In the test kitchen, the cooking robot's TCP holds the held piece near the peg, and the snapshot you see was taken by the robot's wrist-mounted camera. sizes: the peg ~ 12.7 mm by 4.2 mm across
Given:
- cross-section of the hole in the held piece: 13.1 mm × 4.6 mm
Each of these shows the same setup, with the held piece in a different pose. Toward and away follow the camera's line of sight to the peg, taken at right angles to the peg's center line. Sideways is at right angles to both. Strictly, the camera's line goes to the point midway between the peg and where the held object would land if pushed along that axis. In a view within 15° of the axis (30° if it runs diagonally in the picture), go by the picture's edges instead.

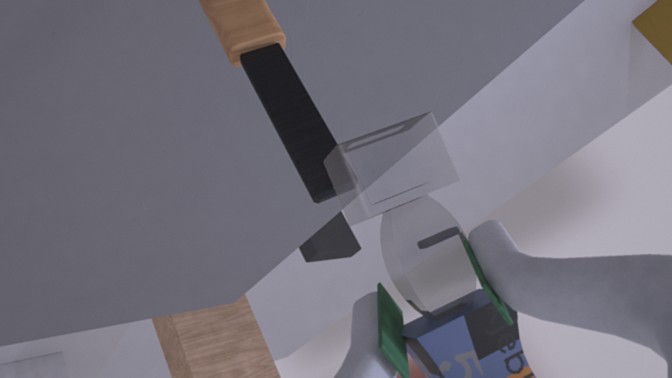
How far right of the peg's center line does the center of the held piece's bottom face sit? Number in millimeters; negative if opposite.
14.6

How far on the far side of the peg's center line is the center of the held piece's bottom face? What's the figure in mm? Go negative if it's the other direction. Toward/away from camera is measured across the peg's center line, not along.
-23.6
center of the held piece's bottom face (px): (376, 136)

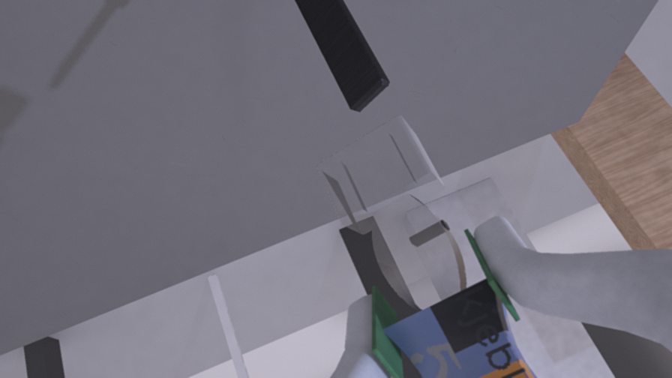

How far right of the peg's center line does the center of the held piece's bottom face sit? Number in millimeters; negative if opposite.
-6.9

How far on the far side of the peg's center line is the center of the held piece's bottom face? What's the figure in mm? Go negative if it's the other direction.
-11.4
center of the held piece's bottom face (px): (367, 149)

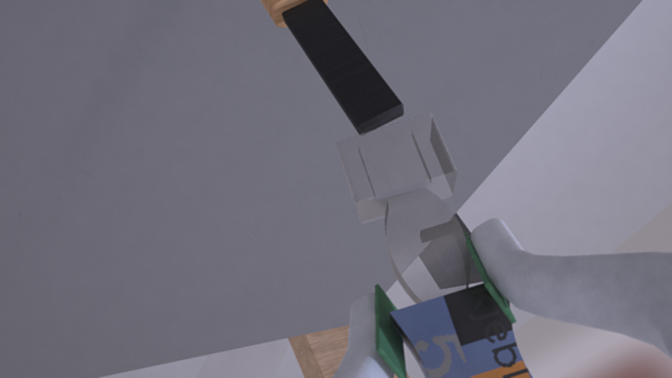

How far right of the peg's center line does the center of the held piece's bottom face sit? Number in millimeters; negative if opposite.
-2.2

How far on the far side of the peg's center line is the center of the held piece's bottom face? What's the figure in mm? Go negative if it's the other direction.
-2.0
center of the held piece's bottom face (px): (385, 141)

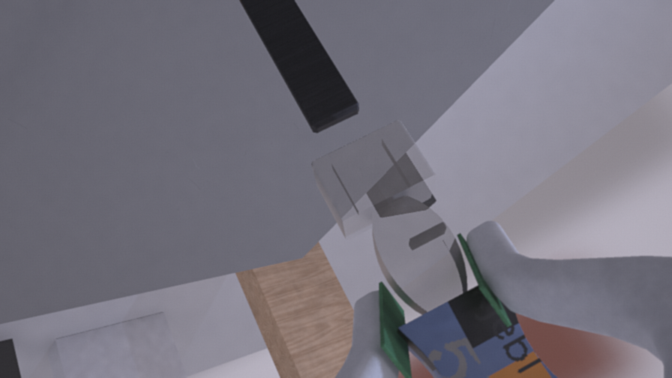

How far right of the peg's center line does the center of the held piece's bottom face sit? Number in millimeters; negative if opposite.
0.0

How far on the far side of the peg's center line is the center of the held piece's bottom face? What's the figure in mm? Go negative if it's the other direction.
0.1
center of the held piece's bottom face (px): (356, 153)

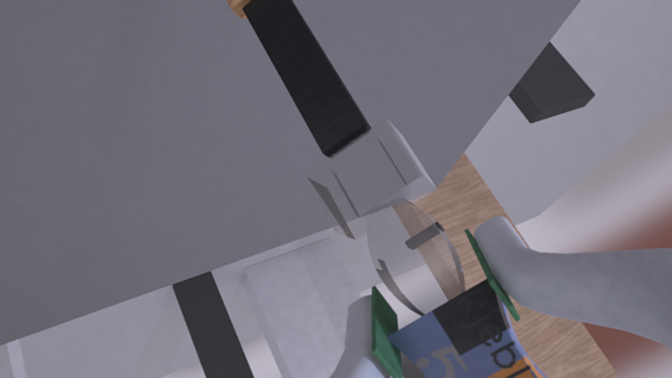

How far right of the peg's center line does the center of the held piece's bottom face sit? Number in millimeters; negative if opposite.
0.0

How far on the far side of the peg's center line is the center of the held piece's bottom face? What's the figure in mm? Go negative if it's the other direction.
0.0
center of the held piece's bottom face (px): (355, 154)

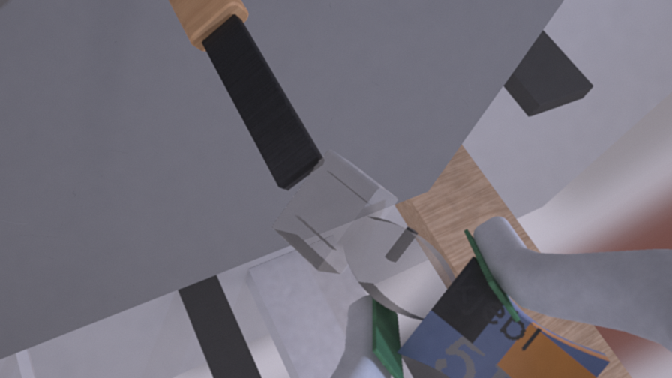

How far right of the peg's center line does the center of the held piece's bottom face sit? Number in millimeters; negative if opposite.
0.0

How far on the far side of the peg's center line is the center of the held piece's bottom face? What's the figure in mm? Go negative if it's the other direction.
0.0
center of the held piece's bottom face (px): (312, 193)

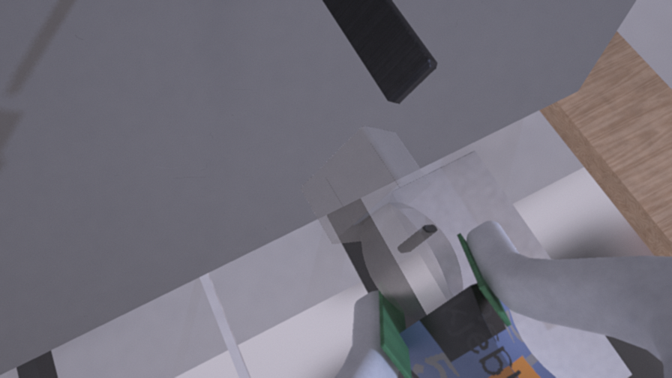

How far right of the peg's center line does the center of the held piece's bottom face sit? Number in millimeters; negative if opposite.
-21.3

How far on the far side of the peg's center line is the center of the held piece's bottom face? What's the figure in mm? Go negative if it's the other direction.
9.7
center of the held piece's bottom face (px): (347, 159)

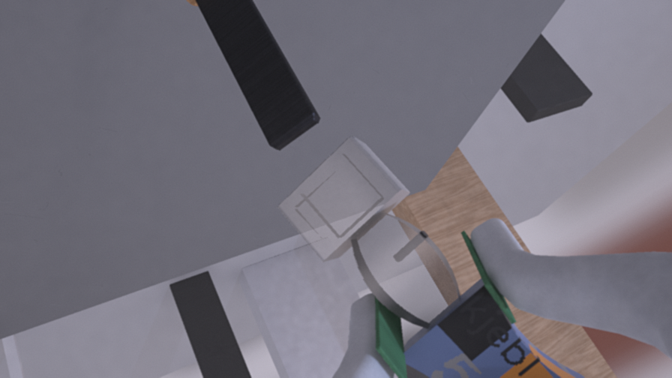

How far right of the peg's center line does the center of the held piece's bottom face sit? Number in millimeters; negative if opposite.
0.9

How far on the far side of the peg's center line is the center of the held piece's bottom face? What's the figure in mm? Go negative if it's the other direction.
4.3
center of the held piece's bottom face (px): (322, 173)
